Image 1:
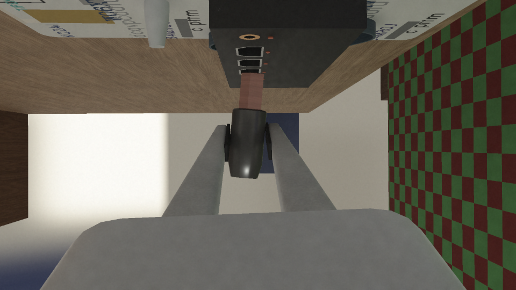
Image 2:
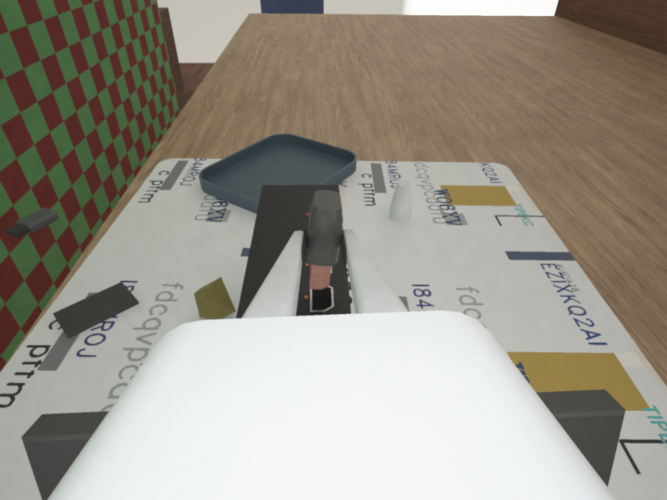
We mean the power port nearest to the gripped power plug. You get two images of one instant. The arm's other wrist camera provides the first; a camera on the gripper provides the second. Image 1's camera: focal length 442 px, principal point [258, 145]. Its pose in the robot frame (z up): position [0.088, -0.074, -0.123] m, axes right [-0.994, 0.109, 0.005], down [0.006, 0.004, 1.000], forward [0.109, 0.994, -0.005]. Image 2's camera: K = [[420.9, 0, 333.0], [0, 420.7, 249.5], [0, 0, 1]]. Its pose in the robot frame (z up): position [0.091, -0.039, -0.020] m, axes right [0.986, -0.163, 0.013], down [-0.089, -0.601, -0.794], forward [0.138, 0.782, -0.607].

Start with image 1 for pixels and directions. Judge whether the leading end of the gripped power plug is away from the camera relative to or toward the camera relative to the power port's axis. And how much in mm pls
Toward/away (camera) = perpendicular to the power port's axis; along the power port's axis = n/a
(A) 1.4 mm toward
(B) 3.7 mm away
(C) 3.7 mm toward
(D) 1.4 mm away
B
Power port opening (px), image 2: [321, 297]
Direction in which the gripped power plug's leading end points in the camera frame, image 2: [-0.10, 0.79, 0.60]

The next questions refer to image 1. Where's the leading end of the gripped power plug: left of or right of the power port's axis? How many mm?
Right, 1.2 mm

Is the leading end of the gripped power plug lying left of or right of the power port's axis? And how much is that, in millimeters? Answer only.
Right, 1.2 mm
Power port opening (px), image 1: [249, 51]
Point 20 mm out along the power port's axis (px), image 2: [321, 265]

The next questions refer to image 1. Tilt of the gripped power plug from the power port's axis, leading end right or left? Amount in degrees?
Right, 5.2 degrees

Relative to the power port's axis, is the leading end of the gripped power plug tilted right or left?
Right
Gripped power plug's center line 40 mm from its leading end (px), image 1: [244, 168]
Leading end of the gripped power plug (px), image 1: [252, 75]
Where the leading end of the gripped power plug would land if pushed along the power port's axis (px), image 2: [319, 291]
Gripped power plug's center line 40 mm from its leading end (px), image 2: [326, 206]
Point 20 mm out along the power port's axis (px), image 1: [250, 99]
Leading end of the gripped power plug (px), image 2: [319, 277]
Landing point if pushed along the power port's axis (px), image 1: [252, 53]

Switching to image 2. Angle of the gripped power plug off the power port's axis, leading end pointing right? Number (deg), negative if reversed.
-5.2

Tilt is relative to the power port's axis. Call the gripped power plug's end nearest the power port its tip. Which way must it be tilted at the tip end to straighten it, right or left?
right
